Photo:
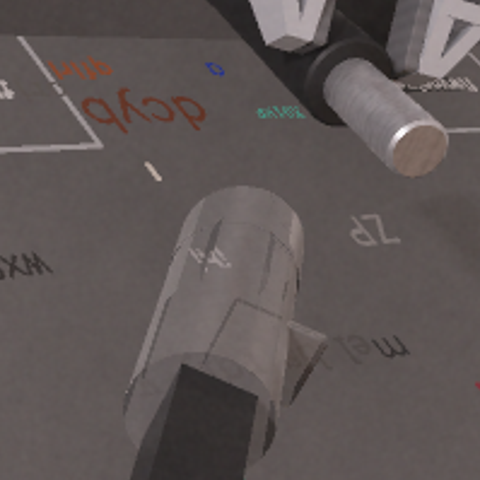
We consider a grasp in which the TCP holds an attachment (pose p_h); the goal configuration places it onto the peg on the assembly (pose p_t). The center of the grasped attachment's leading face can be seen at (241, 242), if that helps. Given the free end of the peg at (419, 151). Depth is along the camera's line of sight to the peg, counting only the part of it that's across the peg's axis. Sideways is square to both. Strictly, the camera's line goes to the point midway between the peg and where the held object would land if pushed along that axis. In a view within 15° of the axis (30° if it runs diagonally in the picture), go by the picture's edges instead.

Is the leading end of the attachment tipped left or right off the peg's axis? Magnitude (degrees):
Right, 15.0°
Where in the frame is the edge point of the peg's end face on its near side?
(405, 132)
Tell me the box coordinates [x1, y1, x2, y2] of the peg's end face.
[392, 125, 446, 176]
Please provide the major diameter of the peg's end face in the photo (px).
59 px
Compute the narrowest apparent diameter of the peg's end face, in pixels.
45 px
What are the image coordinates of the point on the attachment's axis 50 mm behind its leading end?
(193, 436)
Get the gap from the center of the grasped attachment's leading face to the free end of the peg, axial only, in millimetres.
4 mm
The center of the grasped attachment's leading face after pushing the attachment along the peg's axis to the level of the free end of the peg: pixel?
(234, 231)
